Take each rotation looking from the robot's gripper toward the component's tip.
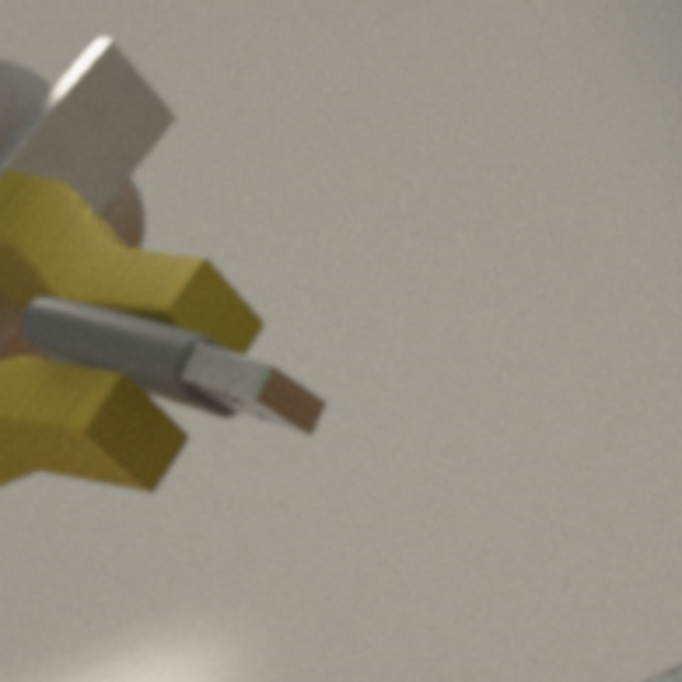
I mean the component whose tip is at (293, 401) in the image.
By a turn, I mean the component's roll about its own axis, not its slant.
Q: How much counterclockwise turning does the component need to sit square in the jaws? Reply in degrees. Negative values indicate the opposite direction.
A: 14

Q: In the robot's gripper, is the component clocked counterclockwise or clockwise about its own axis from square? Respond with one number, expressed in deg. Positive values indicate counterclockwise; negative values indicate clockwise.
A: -14
